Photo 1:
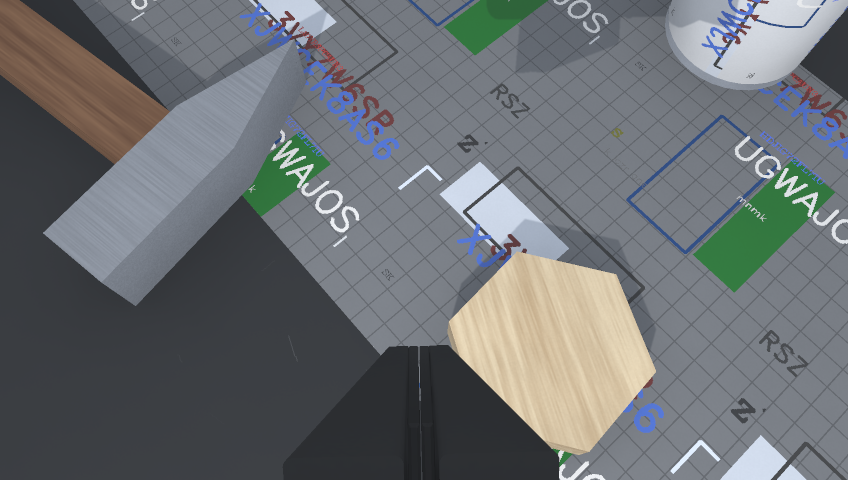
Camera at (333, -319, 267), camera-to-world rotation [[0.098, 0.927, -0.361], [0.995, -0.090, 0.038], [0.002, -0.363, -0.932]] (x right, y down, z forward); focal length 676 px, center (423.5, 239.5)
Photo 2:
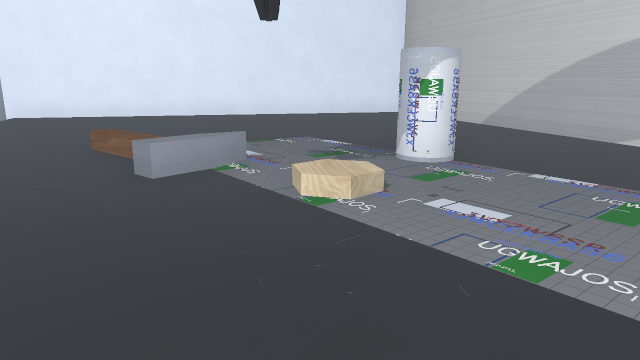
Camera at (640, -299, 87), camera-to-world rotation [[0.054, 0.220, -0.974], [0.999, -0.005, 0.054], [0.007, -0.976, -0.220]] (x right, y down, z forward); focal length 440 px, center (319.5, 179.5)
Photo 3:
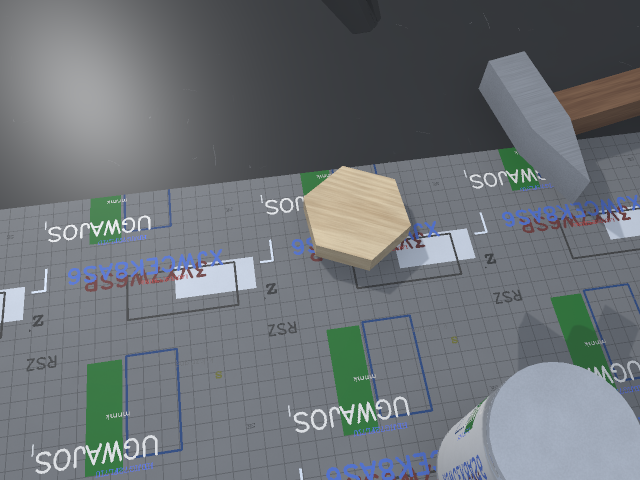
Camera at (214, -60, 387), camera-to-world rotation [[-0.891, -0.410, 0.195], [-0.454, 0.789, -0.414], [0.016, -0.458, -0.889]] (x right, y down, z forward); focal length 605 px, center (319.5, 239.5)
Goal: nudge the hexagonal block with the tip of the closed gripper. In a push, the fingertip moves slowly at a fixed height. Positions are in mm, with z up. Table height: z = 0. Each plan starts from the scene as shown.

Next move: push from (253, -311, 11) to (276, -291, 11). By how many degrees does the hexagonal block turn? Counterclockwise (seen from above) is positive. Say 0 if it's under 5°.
20

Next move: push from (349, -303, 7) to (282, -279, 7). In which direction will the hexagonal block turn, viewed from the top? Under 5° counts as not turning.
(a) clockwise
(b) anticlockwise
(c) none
a

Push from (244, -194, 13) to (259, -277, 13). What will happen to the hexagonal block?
It slides, and turns counterclockwise by about 40° (seen from above).

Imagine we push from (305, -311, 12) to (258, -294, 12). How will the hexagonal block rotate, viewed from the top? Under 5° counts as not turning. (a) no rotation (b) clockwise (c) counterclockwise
b

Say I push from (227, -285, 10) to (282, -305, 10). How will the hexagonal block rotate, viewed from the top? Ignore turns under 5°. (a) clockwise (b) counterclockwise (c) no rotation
b
